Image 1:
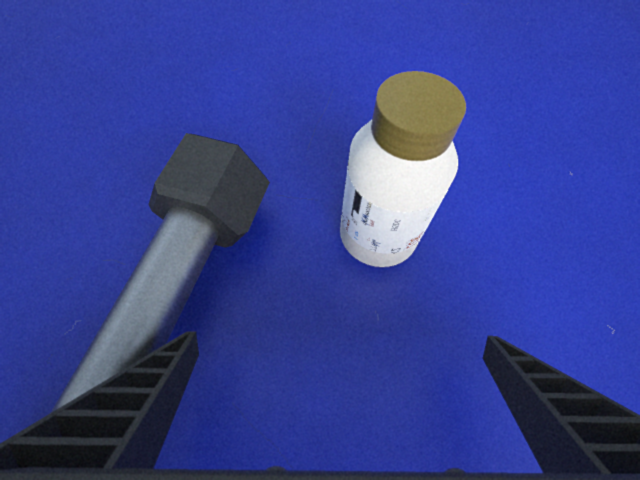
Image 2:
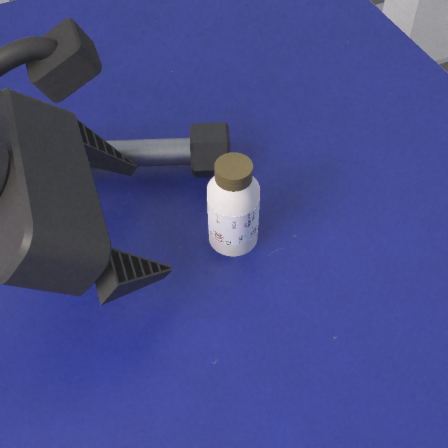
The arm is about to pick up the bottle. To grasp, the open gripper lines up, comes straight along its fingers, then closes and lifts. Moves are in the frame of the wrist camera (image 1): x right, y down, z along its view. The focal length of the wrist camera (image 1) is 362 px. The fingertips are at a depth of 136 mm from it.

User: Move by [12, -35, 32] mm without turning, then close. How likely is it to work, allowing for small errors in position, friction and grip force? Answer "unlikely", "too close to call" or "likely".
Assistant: unlikely
